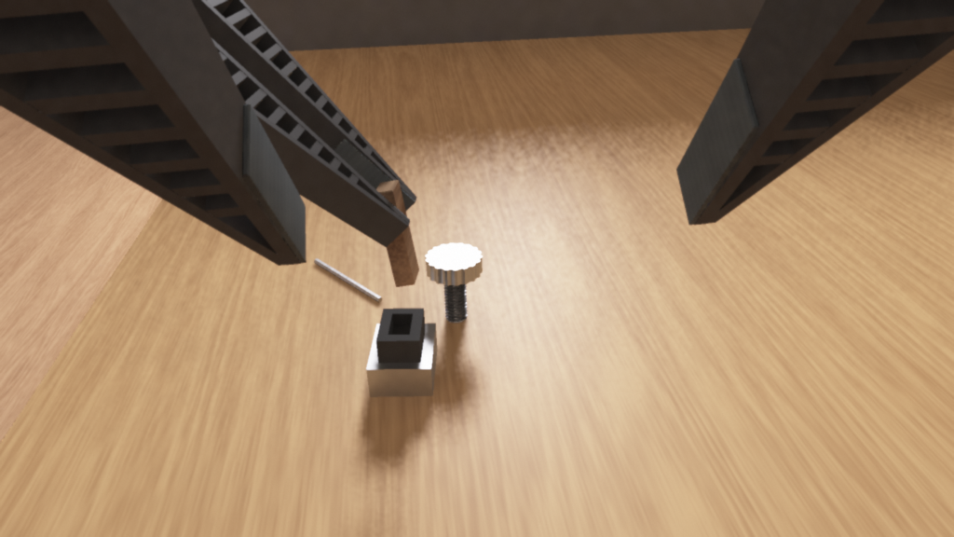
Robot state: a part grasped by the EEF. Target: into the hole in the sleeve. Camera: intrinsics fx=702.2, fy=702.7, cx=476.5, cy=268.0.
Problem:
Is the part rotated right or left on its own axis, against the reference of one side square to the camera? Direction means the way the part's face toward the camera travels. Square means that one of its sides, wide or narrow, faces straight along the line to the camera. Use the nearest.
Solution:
Left
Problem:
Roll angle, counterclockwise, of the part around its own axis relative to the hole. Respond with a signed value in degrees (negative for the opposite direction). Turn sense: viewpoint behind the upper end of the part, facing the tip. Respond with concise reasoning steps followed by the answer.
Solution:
Across its tip, its midline runs from (400, 280) to (416, 277)
Matched to the hole, that would run from (399, 280) to (416, 277)
So it's rolled about 2° clockwise
Final answer: -2
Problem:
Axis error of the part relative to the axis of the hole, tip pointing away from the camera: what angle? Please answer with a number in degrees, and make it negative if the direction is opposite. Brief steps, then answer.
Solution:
Tip at (408, 279)
30 mm back along its center line: (392, 215)
If it were straight, that would be at (403, 217)
The difference has a component of 3.9 px away from the camera
At about 1.0 px/mm, that's 3.9 / 1.0 = 3.9 mm
Its upper end leans asin(3.9 / 30) = 7° that way, so its tip points toward the camera
Final answer: -7
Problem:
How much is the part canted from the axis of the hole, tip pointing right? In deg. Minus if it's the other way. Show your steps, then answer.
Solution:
Tip at (408, 279)
30 mm back along its center line: (392, 215)
If it were straight, that would be at (403, 217)
The difference has a component of 9.9 px left
At about 2.38 px/mm, that's 9.9 / 2.38 = 4.2 mm
Its upper end leans asin(4.2 / 30) = 8° that way, so its tip points right
Final answer: 8
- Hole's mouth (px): (400, 323)
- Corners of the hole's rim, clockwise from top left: (392, 313), (412, 313), (409, 334), (387, 334)
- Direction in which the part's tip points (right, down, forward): [0.18, 0.91, 0.39]
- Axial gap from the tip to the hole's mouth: 23.3 mm
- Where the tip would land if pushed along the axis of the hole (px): (411, 322)
